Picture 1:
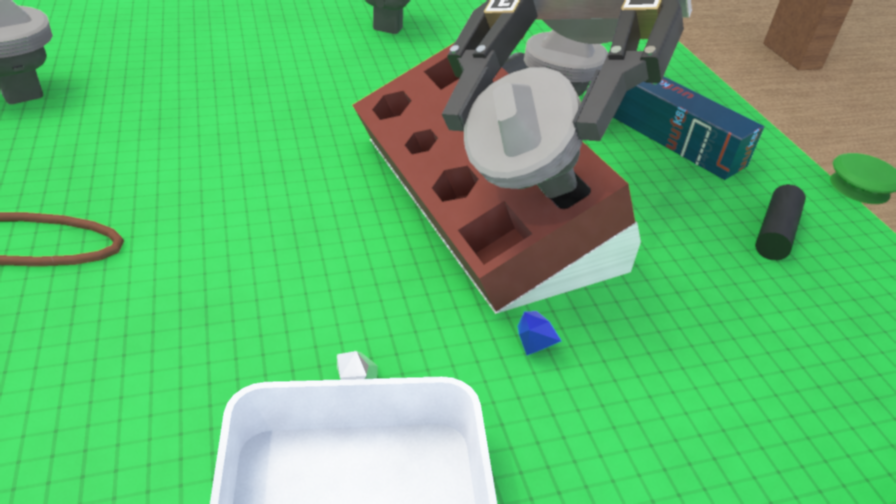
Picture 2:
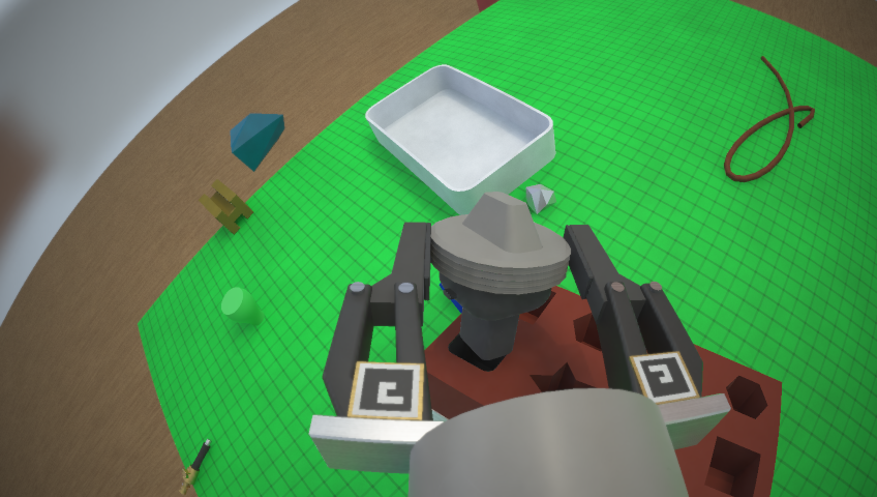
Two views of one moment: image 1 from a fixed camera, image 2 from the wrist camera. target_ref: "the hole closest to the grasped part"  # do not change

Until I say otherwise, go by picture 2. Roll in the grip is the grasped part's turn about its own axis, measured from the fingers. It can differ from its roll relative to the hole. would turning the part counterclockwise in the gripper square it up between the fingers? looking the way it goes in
no
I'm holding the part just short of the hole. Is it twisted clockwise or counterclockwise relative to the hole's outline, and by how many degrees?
Clockwise, 26 degrees.
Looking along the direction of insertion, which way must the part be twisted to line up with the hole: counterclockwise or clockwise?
counterclockwise
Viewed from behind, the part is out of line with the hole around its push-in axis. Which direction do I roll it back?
Counterclockwise
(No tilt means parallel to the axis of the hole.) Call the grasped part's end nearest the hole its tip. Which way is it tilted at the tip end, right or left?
left
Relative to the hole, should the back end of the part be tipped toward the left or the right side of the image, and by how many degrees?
Toward the left side, 3 degrees
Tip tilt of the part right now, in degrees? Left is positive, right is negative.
+3°
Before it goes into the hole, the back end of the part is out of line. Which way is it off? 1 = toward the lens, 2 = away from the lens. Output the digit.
2
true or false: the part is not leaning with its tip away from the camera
true
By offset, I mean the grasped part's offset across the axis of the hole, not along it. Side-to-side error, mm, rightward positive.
3.0 mm
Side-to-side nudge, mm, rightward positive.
-3.0 mm
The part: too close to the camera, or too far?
Too close
